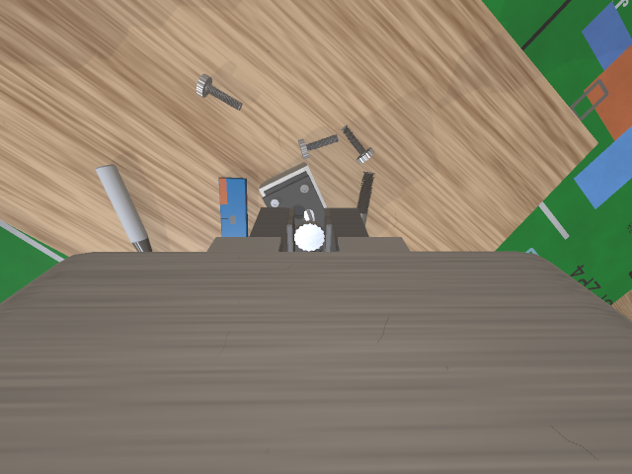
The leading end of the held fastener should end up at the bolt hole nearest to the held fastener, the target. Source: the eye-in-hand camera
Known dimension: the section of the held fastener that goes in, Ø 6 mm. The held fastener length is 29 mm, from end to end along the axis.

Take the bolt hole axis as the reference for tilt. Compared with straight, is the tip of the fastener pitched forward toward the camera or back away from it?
The tip is pitched forward toward the camera.

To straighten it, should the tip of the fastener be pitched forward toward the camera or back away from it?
The tip should be pitched back away from the camera.

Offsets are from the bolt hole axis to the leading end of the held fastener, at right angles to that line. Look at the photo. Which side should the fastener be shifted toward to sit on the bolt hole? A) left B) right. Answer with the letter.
A

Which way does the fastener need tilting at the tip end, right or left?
Left
